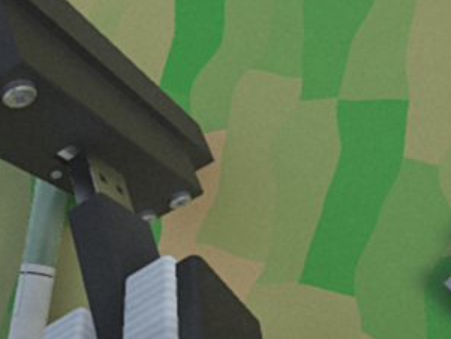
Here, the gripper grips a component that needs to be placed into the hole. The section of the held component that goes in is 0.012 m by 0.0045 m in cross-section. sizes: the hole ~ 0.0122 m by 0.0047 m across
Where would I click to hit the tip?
(95, 167)
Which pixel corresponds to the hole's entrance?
(78, 160)
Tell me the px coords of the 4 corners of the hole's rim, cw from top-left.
(50, 156), (72, 144), (104, 164), (84, 176)
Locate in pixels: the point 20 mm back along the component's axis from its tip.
(119, 253)
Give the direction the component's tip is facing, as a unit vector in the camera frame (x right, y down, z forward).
[-0.28, -0.78, 0.56]
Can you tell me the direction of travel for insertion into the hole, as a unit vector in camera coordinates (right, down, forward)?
[-0.35, -0.85, 0.39]
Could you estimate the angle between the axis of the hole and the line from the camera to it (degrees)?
61 degrees
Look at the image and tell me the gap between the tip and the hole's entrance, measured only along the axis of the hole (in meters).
0.003 m
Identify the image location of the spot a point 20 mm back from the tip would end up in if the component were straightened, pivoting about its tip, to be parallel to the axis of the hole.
(129, 261)
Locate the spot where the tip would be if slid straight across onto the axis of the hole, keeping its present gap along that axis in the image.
(82, 172)
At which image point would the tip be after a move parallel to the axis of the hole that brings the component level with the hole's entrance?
(91, 156)
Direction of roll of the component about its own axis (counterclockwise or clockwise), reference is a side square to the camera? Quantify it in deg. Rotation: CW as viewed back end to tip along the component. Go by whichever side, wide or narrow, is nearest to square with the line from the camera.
counterclockwise, 28 degrees
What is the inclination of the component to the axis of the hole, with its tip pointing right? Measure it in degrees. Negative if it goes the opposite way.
+3
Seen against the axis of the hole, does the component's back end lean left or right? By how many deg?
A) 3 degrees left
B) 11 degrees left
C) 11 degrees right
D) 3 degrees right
A
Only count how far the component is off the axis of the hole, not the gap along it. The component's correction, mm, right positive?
-3 mm
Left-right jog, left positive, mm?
3 mm
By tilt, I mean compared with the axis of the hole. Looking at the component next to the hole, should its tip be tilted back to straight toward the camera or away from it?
Its tip should be tilted back toward the camera.
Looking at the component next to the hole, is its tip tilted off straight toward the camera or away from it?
Its tip is tilted off away from the camera.
